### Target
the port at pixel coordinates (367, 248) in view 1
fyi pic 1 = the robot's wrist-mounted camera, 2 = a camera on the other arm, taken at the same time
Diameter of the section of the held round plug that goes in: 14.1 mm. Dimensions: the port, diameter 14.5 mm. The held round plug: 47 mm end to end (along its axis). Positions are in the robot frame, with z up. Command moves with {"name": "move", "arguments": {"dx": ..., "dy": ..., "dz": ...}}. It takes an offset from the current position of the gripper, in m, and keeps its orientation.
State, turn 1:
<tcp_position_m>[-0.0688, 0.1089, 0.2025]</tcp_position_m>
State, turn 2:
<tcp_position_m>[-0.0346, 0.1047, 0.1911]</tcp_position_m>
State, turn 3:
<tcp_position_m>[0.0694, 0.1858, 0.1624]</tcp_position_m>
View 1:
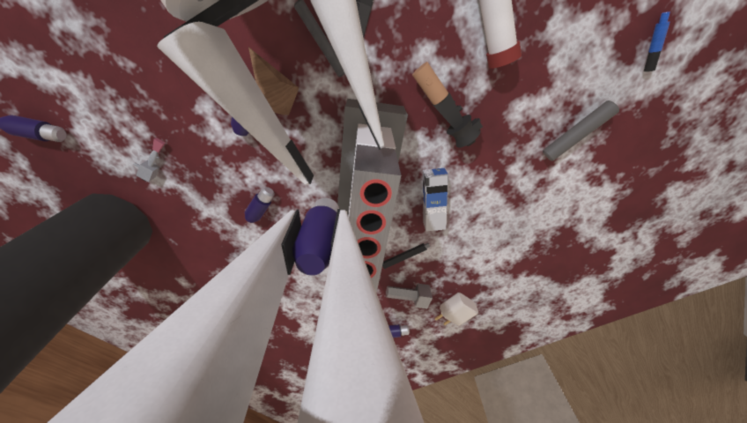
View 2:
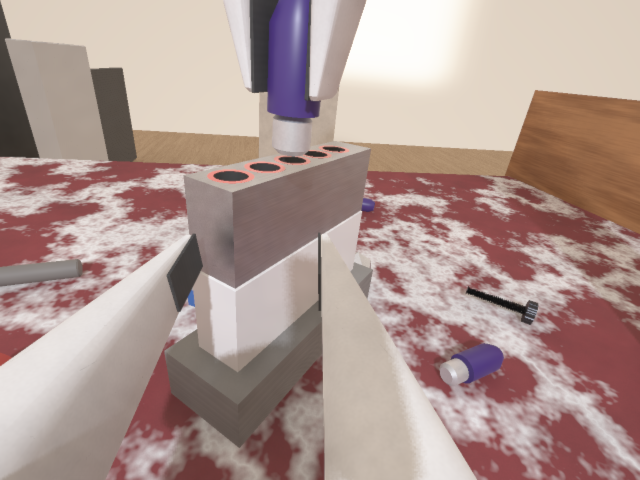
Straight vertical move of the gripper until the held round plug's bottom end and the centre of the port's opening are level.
{"name": "move", "arguments": {"dx": 0.0000, "dy": 0.0000, "dz": -0.0146}}
